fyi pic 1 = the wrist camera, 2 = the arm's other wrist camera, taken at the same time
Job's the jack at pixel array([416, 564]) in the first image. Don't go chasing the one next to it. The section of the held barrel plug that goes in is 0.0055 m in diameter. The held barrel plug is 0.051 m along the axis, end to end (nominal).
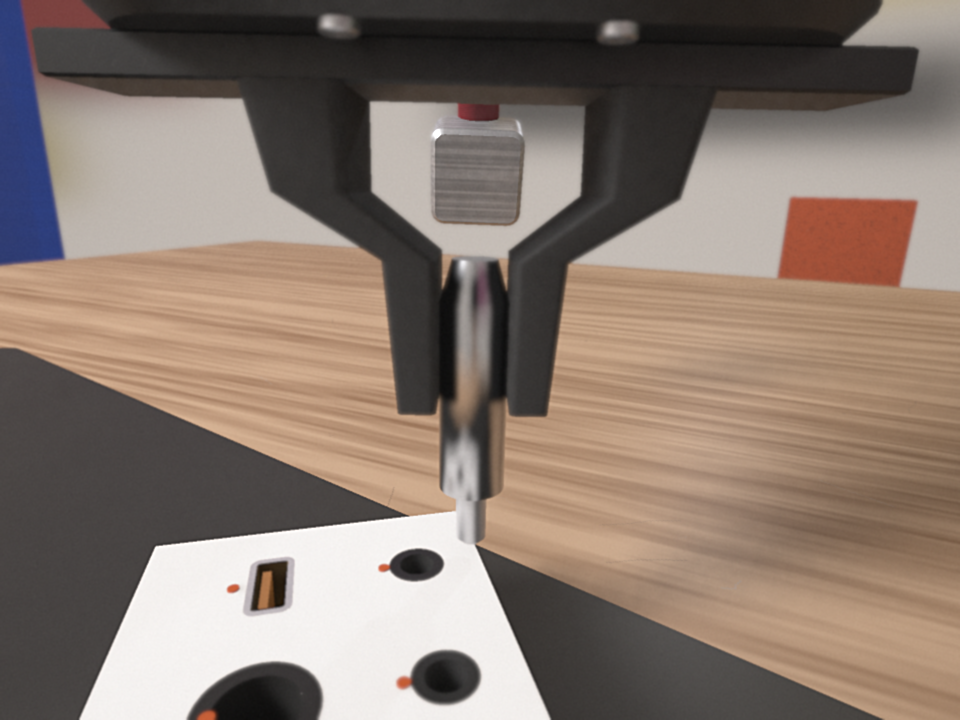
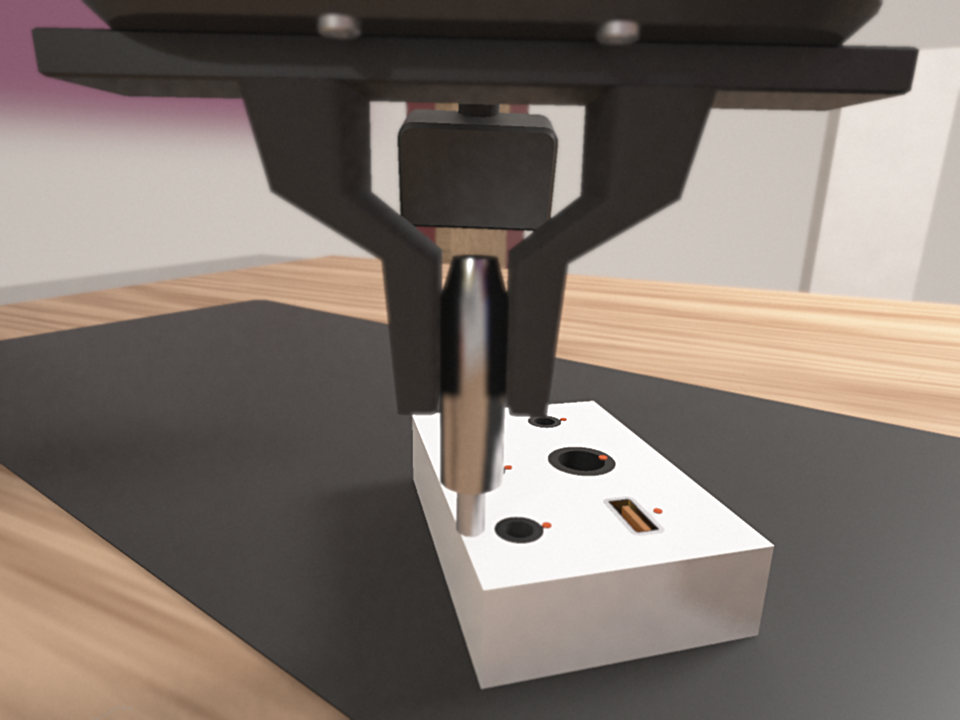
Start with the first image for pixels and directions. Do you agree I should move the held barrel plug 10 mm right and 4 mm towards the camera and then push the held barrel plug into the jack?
Not yet. That move goes the wrong way. Shift the held barrel plug 10 mm left and 4 mm towards the camera. Then slide it straight in.
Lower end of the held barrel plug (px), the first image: [470, 538]
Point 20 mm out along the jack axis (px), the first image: [415, 461]
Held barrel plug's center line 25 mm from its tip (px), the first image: [472, 411]
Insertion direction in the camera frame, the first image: [-0.02, 0.96, 0.28]
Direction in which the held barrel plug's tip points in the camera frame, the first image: [-0.02, 0.96, 0.28]
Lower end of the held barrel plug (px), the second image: [470, 532]
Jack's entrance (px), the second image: [518, 529]
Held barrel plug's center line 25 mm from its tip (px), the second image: [472, 406]
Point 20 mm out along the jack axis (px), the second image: [522, 435]
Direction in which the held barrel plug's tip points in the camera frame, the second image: [-0.02, 0.96, 0.28]
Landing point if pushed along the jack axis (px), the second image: [470, 542]
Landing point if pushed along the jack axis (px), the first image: [470, 549]
